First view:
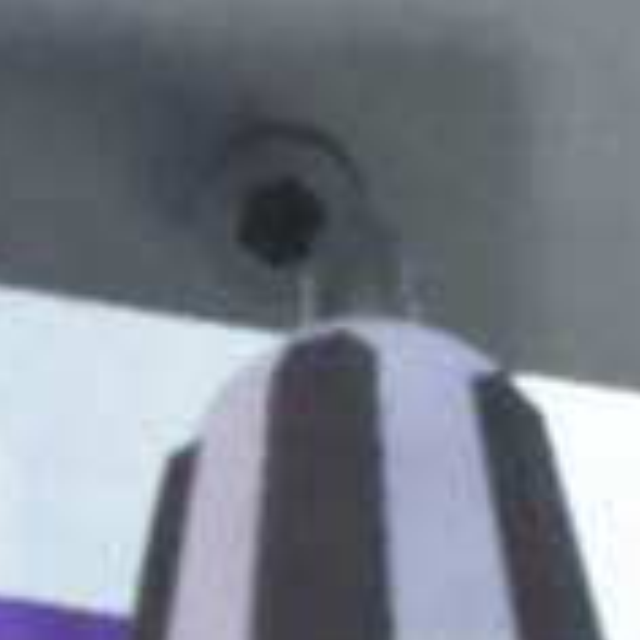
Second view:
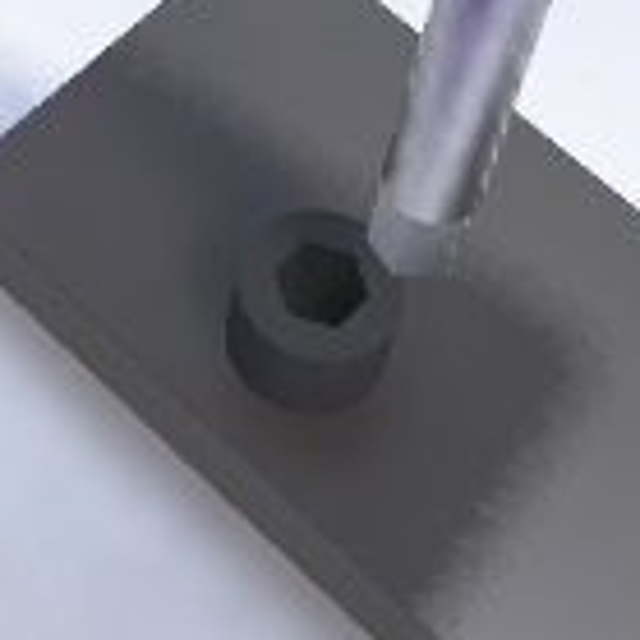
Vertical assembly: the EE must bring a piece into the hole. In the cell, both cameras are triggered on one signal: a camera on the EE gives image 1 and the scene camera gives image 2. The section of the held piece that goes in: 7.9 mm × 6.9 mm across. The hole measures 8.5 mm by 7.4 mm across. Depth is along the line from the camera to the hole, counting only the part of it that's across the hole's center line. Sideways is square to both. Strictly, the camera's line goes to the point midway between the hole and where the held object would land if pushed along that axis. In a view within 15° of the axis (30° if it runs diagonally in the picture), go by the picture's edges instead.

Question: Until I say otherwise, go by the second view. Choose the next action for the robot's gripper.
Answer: Roll the piece 17 degrees clockwise, as seen from its tail end. Move the piece 6.2 mm left and 1.4 mm to the far side. Then guide it straight in.
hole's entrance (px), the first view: (282, 223)
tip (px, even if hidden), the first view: (357, 253)
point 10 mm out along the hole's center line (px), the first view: (280, 246)
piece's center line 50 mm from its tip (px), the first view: (364, 412)
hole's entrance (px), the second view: (321, 284)
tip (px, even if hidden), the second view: (413, 240)
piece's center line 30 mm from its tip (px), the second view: (477, 41)
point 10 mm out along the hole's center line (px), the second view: (336, 227)
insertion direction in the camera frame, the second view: [0.00, 0.62, 0.78]
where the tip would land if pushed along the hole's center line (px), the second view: (387, 321)
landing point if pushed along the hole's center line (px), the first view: (356, 219)
